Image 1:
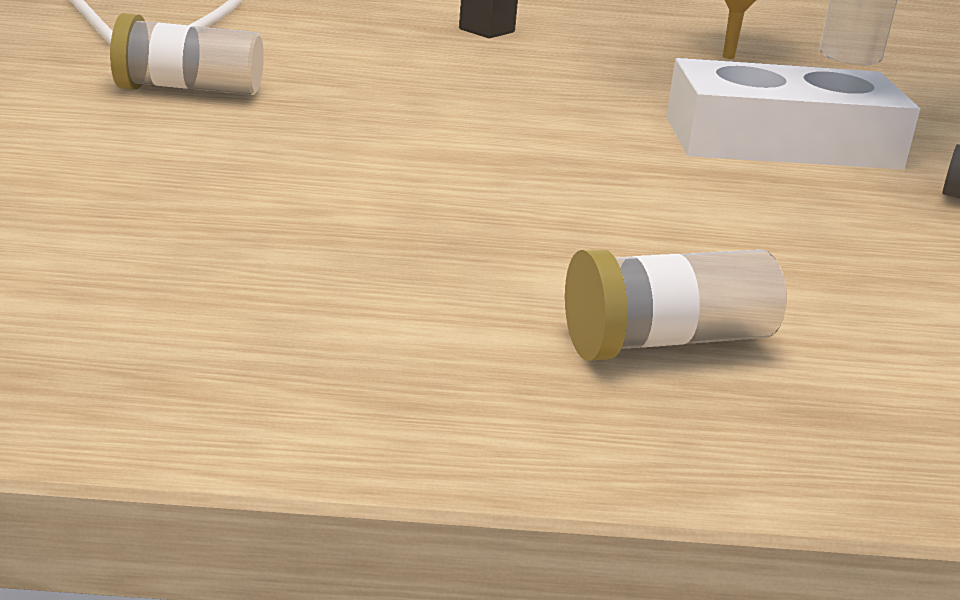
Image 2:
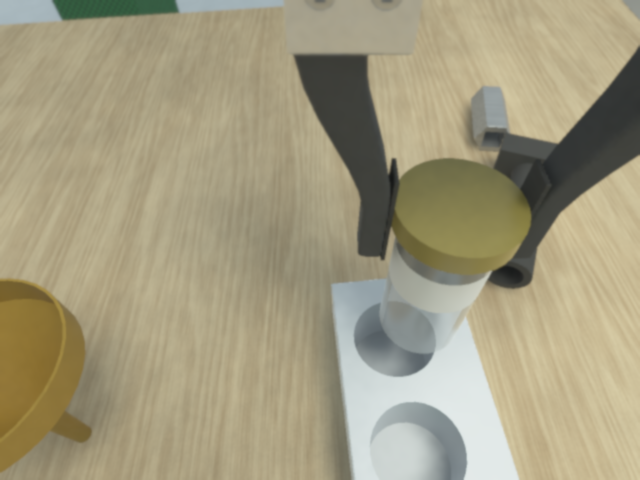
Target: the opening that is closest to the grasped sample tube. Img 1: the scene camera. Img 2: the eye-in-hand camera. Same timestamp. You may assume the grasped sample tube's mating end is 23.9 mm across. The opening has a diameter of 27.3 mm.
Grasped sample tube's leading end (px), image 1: [850, 55]
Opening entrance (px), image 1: [838, 82]
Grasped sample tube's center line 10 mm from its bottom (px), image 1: [856, 30]
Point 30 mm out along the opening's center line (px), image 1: [856, 6]
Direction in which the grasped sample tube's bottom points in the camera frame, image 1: [-0.08, 0.86, 0.50]
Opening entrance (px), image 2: [394, 336]
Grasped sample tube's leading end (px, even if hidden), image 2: [417, 318]
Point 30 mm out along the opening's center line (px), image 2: [403, 290]
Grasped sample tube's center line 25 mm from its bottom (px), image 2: [434, 274]
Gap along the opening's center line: 12.5 mm
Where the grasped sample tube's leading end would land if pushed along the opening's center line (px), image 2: [412, 335]
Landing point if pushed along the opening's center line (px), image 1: [843, 87]
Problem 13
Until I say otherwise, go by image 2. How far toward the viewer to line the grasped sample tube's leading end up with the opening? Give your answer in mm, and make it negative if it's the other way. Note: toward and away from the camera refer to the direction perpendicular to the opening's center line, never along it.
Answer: +2.3
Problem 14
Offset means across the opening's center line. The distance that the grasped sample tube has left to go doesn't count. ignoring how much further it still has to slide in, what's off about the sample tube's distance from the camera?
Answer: it's too far
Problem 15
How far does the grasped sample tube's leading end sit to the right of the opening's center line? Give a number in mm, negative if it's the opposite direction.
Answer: +5.7
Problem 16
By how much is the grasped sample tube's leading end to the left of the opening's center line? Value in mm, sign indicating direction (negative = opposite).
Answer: -5.7
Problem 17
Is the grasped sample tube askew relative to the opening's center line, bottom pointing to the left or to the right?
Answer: Left
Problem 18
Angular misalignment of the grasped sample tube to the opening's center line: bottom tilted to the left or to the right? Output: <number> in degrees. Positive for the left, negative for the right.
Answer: +2.4
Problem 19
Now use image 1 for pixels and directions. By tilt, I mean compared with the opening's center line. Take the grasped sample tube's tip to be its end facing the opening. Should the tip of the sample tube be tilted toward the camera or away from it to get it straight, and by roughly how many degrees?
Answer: Toward the camera, 2.5°
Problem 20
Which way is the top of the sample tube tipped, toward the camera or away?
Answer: toward
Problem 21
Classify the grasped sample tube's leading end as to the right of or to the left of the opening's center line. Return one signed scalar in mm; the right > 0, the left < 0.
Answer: +2.0
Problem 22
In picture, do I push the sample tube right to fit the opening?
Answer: No
